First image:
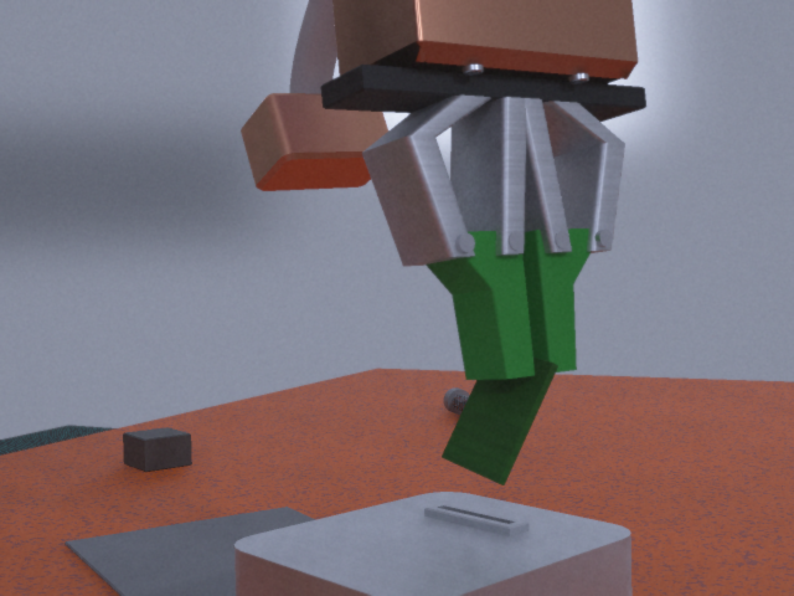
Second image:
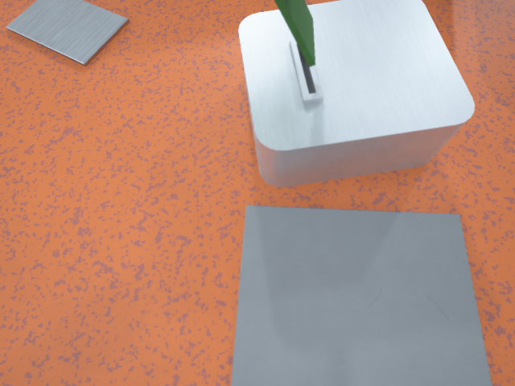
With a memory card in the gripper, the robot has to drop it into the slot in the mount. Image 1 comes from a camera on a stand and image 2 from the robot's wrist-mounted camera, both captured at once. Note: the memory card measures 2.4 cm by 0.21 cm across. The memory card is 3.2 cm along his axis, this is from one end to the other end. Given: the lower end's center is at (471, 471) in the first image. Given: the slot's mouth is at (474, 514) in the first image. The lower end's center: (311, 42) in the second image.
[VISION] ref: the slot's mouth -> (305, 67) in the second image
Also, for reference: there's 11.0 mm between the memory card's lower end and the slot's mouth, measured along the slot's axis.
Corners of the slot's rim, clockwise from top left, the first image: (436, 507), (443, 505), (515, 521), (508, 523)
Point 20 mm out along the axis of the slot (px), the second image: (311, 18)
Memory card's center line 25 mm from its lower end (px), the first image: (513, 380)
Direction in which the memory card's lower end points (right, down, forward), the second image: [0.51, 0.43, 0.74]
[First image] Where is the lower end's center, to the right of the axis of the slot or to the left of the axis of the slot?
Left
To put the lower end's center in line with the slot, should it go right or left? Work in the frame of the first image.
Right
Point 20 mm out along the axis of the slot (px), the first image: (473, 434)
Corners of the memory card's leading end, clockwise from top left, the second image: (307, 21), (313, 19), (315, 65), (309, 67)
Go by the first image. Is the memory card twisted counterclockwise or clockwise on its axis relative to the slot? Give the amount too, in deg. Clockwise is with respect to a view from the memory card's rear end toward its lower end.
Clockwise, 9 degrees
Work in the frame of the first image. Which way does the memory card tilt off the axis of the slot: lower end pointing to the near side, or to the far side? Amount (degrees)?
Near side, 13 degrees
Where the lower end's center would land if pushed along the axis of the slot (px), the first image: (472, 515)
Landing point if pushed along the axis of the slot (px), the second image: (308, 67)
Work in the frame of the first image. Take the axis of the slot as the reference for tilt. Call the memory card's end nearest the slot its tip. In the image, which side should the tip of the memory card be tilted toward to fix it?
Right
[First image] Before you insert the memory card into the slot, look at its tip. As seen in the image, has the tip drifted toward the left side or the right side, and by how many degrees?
The left side, 26 degrees
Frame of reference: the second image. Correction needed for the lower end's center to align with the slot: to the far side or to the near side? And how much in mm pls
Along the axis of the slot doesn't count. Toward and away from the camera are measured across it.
Near side, 0.3 mm
